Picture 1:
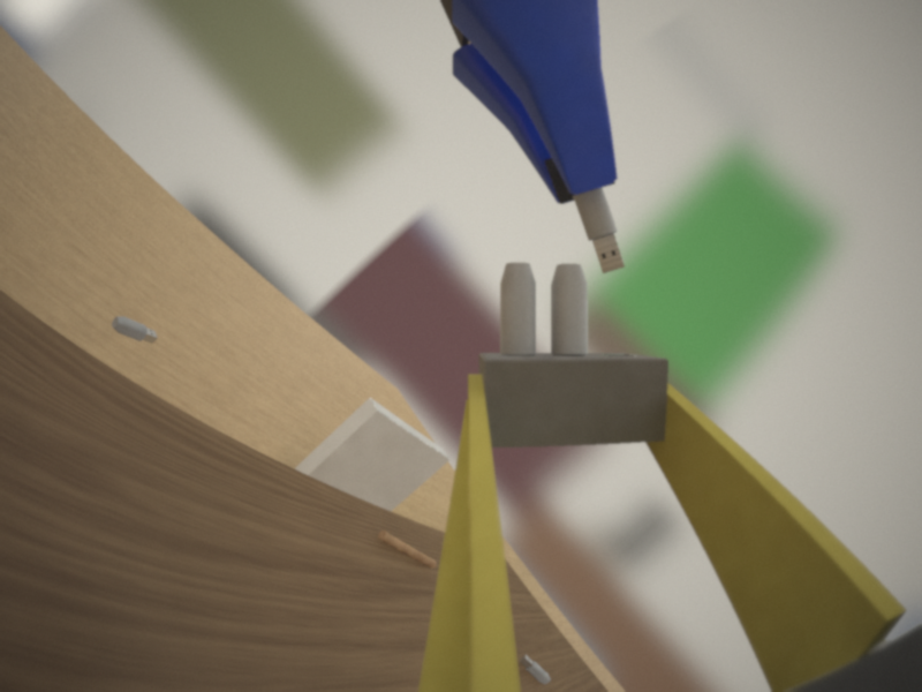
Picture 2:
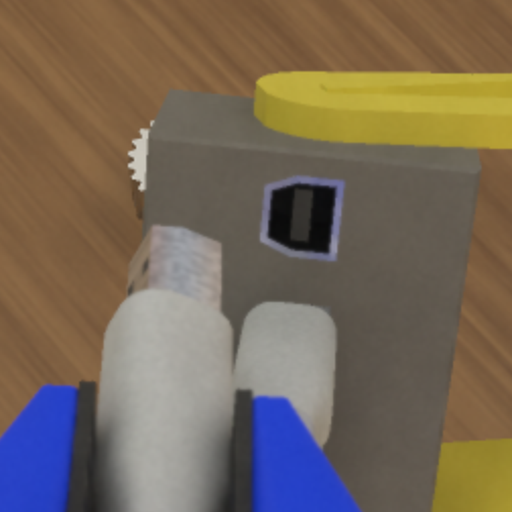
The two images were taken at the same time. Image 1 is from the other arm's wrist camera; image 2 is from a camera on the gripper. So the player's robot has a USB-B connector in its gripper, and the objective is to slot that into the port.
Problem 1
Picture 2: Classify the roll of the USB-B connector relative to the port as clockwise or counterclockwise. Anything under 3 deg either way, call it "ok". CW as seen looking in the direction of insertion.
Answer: Clockwise
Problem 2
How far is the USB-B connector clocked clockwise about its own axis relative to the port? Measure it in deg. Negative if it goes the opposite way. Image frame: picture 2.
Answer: 24
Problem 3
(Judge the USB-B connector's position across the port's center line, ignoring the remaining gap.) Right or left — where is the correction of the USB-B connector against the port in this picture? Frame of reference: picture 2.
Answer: Right
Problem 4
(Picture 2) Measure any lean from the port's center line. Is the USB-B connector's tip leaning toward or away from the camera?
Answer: It's leaning toward the camera.
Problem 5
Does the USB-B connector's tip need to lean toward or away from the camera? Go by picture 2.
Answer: It needs to lean away from the camera.
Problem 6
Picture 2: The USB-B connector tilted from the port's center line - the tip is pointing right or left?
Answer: Left
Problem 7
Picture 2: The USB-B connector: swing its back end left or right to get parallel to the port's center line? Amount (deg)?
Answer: 8 deg left
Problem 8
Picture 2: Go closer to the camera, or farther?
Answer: Farther.
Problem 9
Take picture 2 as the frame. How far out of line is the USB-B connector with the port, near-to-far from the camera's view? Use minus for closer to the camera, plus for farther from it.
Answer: -2 mm
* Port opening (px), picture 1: (617, 355)
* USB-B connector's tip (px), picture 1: (614, 269)
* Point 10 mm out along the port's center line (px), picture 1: (617, 323)
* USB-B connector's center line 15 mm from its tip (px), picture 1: (600, 228)
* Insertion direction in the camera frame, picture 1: [0.00, 1.00, 0.03]
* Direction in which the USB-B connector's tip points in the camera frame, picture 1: [0.33, 0.94, 0.12]
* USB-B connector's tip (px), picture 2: (172, 256)
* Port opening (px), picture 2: (301, 217)
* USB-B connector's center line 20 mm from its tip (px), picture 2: (166, 388)
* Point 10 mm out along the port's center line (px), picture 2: (297, 243)
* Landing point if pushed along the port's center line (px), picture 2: (199, 178)
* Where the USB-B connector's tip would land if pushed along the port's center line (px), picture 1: (614, 353)
